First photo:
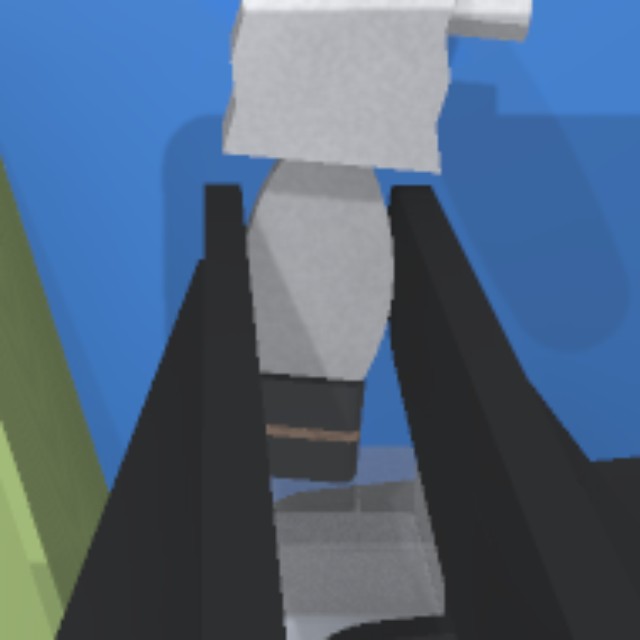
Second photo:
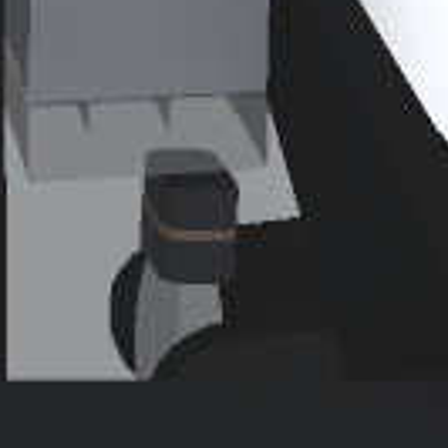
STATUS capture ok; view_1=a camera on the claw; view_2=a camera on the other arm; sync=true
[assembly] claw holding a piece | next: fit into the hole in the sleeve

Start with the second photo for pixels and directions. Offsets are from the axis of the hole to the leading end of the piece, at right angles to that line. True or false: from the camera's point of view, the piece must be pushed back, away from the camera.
False
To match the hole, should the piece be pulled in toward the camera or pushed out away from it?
Pulled in
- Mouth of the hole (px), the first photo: (302, 492)
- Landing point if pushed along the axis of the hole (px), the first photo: (296, 527)
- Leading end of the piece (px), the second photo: (191, 168)
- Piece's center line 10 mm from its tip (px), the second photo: (184, 269)
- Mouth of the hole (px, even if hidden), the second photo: (121, 117)
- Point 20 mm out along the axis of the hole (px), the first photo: (304, 293)
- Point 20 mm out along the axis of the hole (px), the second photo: (119, 313)
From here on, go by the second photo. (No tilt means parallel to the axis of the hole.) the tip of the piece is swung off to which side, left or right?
right
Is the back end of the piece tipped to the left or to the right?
left
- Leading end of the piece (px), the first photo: (297, 465)
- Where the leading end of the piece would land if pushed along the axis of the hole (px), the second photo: (193, 108)
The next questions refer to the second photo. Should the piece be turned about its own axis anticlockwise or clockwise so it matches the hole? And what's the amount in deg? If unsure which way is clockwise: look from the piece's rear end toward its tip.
2 degrees anticlockwise
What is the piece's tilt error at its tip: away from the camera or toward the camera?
The tip is off by 6° away from the camera.
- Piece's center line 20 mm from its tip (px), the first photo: (317, 253)
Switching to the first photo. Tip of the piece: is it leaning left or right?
Left.
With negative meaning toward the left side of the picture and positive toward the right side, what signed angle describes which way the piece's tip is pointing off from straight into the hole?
-5°
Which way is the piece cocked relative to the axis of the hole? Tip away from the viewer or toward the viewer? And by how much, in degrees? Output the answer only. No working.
5 degrees toward
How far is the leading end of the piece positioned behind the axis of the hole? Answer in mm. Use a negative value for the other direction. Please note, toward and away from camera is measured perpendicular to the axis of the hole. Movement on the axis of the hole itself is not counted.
-7.1
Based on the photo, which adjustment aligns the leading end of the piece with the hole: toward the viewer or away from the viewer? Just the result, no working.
Away
